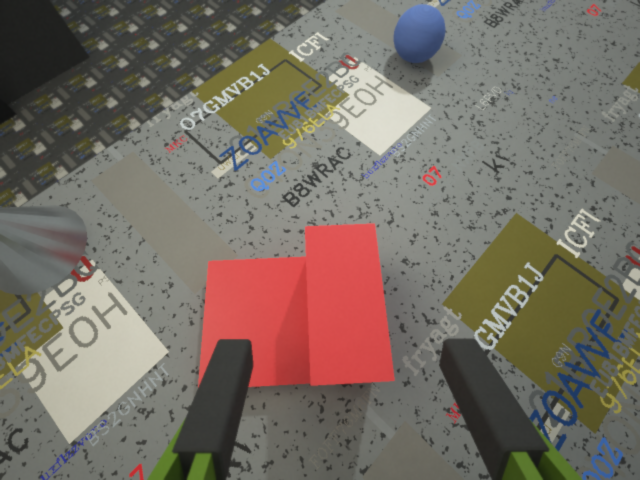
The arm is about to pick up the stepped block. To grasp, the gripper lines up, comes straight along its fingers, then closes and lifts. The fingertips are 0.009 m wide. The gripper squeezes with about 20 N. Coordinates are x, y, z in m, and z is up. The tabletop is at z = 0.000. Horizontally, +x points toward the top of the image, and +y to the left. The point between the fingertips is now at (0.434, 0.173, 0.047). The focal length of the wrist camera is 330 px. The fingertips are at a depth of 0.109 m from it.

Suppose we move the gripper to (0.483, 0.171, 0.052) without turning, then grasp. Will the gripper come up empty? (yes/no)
yes
